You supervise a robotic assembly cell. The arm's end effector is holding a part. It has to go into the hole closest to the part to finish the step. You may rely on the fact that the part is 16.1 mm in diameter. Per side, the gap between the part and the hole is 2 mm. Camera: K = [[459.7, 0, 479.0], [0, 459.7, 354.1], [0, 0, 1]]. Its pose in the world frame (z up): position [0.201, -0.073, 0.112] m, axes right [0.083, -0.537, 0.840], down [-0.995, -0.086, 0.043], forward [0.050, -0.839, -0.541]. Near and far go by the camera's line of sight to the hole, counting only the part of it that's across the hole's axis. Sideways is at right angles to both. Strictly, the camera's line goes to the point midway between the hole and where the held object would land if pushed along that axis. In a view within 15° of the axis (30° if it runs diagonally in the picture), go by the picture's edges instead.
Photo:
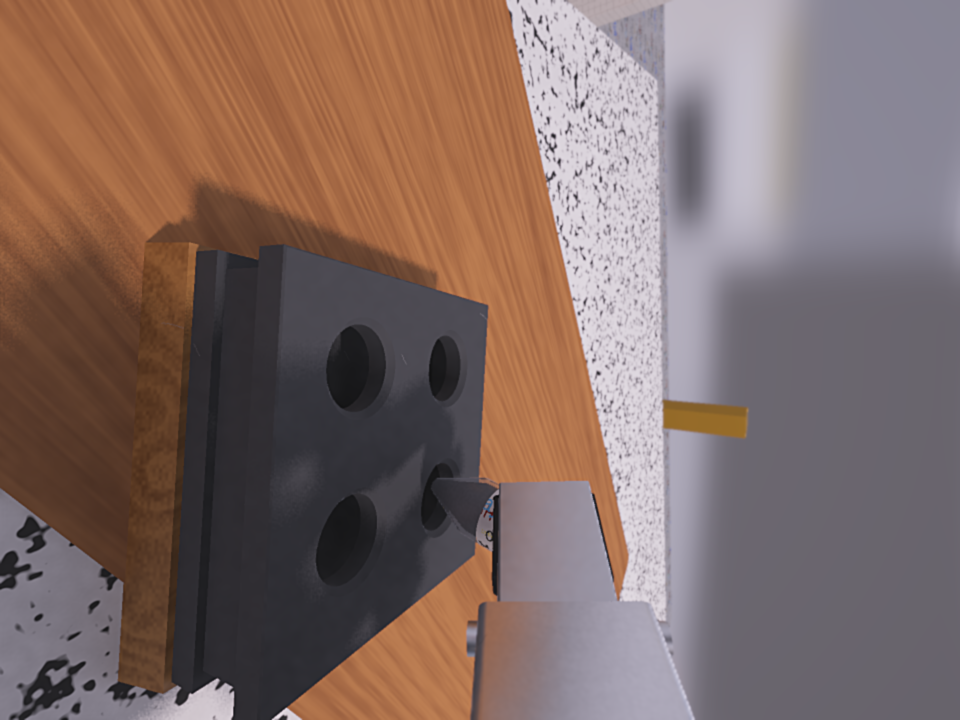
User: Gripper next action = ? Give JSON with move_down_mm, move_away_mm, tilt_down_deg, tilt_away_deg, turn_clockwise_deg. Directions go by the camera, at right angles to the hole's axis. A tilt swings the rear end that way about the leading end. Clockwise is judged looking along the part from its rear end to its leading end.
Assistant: {"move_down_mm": 3.1, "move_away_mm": 6.8, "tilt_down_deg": -14, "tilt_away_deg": 4, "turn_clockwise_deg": 0}
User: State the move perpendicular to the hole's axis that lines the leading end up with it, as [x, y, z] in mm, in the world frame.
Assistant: [-4.9, -5.6, -0.6]
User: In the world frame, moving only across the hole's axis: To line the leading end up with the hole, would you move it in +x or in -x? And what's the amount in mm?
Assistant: -x, 5 mm
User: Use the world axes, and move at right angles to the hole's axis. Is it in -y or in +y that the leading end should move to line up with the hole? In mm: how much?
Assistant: -y, 6 mm
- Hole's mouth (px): [442, 497]
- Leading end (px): [435, 484]
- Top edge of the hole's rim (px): [449, 464]
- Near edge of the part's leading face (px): [432, 483]
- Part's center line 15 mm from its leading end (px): [476, 506]
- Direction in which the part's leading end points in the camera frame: [-0.79, -0.24, 0.56]
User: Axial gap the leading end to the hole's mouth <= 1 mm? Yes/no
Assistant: Yes
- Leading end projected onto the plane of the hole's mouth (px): [434, 484]
